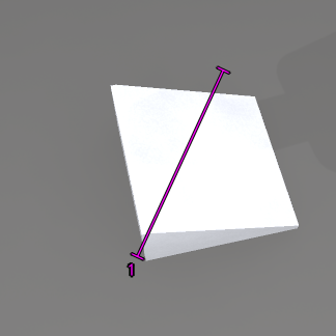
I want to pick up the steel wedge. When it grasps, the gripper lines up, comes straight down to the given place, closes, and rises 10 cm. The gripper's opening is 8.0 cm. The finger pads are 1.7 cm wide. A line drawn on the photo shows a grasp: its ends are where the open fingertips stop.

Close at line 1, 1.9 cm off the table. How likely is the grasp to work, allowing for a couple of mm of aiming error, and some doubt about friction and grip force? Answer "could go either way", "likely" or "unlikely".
unlikely
